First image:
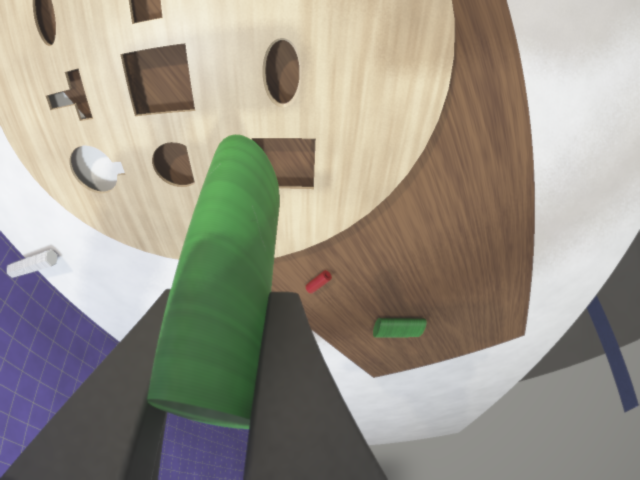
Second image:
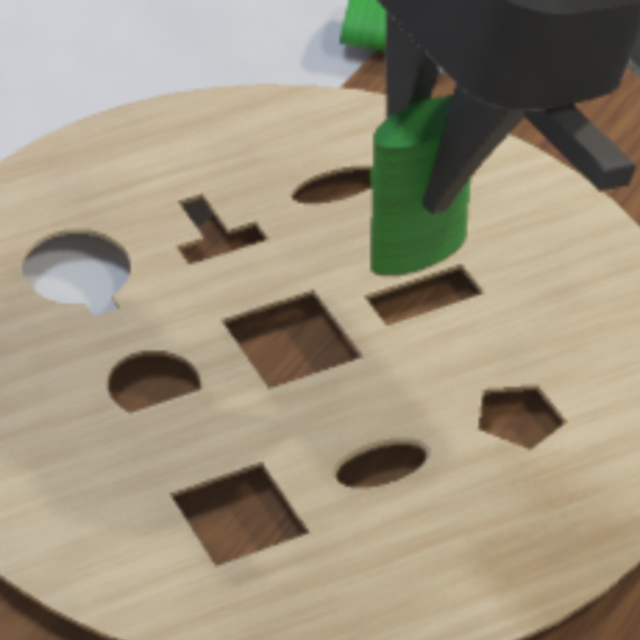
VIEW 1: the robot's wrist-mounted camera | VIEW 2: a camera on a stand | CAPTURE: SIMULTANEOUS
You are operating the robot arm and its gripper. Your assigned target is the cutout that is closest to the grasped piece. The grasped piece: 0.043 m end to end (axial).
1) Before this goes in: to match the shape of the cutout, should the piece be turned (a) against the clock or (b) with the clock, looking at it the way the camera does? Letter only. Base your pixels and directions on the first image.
b
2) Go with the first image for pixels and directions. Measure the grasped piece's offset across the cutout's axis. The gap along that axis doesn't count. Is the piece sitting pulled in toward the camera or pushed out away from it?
Pulled in toward the camera, 1 mm.
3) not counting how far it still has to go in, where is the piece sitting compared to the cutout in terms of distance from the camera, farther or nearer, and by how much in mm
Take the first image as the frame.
nearer, 1 mm
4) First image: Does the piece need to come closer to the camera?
No.
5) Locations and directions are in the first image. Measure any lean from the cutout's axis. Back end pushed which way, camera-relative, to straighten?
Toward the camera.
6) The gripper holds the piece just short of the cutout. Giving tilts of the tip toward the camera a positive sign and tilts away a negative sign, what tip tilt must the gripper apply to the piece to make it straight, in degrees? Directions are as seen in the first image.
-5.0°
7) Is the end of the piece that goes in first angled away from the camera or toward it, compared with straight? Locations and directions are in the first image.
toward
